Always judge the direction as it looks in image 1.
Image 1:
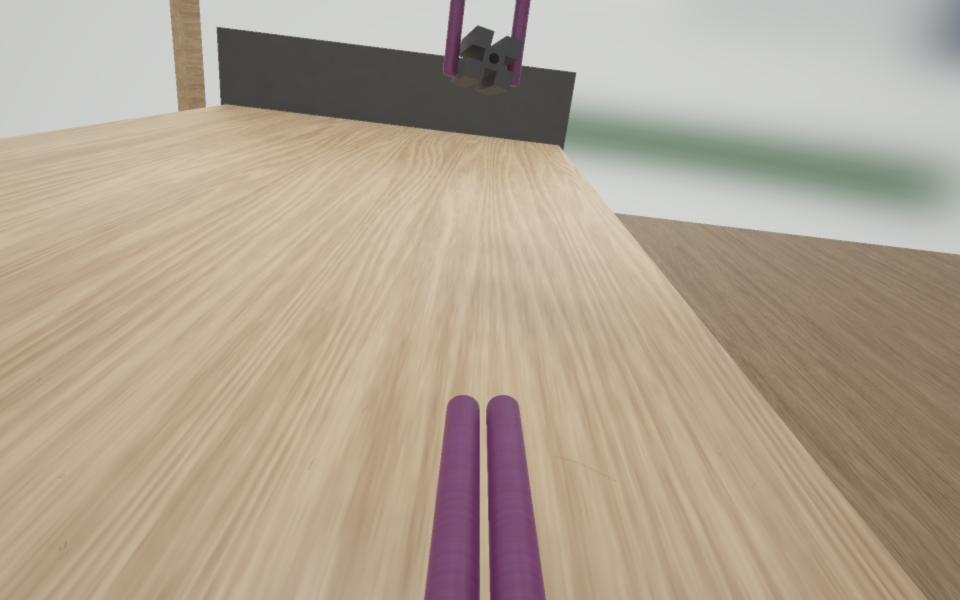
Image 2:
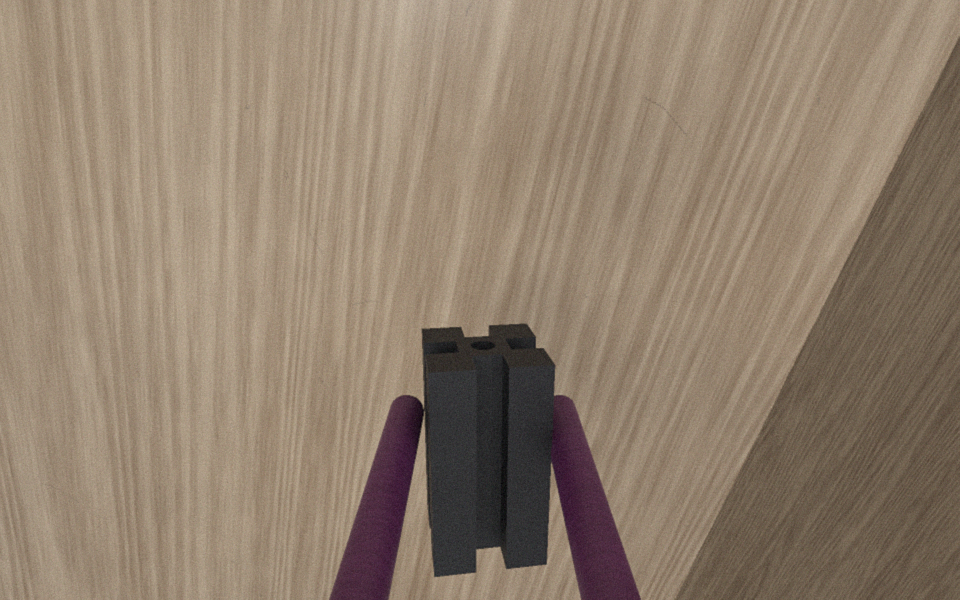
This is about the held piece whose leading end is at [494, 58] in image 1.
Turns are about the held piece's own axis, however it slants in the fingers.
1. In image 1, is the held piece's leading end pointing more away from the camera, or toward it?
toward
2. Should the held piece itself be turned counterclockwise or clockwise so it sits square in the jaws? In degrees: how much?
counterclockwise, 9°
